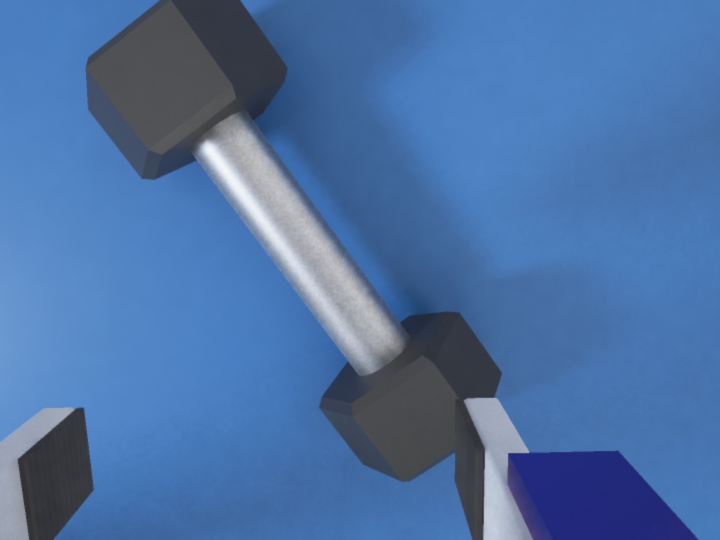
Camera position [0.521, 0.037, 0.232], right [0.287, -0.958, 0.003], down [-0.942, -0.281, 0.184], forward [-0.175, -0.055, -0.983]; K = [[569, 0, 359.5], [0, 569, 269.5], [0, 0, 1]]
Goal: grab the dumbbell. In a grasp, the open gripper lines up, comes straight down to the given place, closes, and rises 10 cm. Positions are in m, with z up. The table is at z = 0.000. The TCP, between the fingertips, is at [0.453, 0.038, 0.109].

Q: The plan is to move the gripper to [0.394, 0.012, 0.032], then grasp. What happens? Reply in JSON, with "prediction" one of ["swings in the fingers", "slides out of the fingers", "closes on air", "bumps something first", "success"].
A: {"prediction": "closes on air"}

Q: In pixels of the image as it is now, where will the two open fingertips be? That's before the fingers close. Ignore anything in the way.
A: [216, 503] and [436, 498]

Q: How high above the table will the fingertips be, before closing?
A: 0.032 m

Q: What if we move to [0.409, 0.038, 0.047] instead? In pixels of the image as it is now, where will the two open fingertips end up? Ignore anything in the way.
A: [145, 472] and [386, 467]

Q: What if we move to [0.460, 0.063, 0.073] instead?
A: [69, 342] and [361, 336]
